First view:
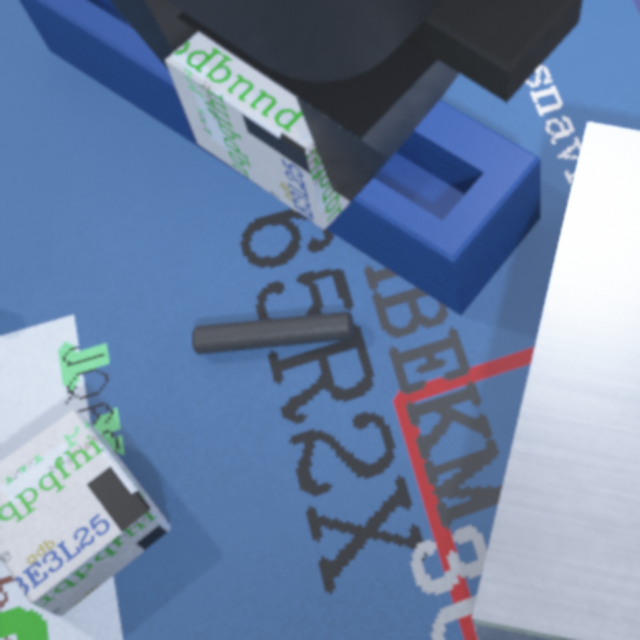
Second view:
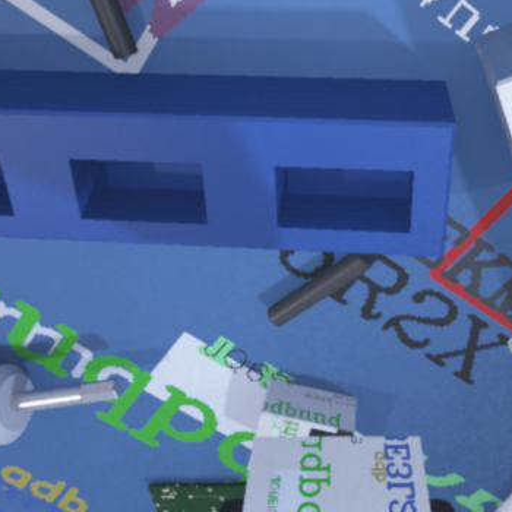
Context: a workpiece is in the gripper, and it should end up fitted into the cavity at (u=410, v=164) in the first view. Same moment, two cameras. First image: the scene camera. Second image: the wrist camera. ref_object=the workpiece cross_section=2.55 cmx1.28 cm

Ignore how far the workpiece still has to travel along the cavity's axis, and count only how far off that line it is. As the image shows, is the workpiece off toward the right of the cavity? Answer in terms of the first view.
No
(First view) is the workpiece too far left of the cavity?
yes
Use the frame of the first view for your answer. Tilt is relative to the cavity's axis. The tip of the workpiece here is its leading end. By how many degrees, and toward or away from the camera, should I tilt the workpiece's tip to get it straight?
4 degrees, toward the camera.
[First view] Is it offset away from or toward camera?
Toward
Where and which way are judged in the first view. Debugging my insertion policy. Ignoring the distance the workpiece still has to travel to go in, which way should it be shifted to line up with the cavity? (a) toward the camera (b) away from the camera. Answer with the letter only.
b
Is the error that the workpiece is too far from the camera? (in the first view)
No
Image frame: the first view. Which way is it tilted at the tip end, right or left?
left
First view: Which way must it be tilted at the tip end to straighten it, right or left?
right
